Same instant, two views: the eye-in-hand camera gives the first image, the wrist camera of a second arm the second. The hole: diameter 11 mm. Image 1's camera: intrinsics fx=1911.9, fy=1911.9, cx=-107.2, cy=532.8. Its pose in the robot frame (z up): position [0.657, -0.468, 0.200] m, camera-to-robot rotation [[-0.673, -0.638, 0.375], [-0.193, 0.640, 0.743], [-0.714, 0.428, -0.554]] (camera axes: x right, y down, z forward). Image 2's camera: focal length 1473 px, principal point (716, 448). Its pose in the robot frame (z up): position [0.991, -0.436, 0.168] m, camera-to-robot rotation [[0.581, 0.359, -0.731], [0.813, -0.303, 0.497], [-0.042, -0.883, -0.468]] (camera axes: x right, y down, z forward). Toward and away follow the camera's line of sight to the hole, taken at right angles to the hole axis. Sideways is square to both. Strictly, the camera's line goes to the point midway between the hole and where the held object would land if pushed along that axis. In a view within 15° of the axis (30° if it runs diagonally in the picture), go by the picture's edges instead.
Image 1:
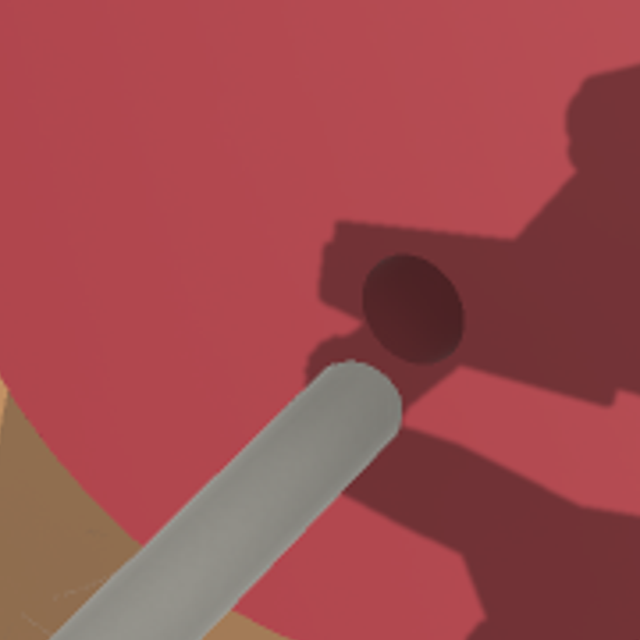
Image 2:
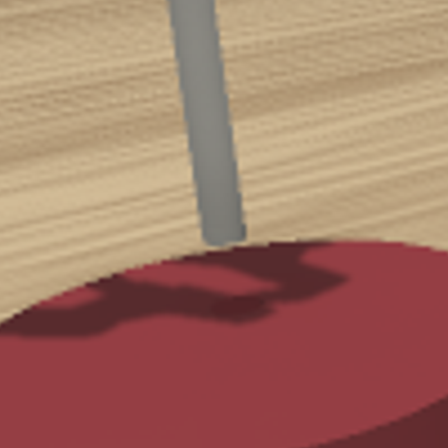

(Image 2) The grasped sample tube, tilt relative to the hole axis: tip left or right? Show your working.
Tip at (225, 241)
30 mm back along its center line: (203, 89)
If it were straight, that would be at (194, 94)
The difference has a component of 10.1 px right
At about 5.39 px/mm, that's 10.1 / 5.39 = 1.9 mm
Its tail end leans asin(1.9 / 30) = 4° that way, so its tip points left
Answer: Left

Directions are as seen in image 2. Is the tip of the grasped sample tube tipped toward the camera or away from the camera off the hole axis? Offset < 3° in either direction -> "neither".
Toward

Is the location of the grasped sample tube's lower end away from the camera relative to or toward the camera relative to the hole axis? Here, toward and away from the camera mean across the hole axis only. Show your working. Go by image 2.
Image 2: tip at (225, 241), hole at (236, 305)
Image 1: tip at (363, 398), hole at (412, 310)
Let g be the gap along the axis, d the offset away from image 2's camera, and s the offset to the right in image 2
s ≈ 0.4 mm
In image 2 it looks 12.9 mm out along the axis: 0.94 g + 0.35 d = 12.9
In image 1 it looks 4.3 mm across the axis (down is positive): 0.99 d + 0.14 s = 4.3
Solving: g = 12.1 mm, d = 4.3 mm
Answer: Away
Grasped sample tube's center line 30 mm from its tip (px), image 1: (173, 591)
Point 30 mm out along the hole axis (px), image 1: (212, 438)
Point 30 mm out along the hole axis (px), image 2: (206, 162)
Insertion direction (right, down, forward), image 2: [0.04, 0.88, 0.47]
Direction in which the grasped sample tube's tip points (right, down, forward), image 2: [0.03, 0.94, 0.33]
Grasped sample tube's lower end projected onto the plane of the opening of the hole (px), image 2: (237, 298)
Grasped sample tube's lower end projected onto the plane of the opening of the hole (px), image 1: (439, 347)

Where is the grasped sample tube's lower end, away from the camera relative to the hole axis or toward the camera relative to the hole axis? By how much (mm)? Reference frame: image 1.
Toward, 0.1 mm
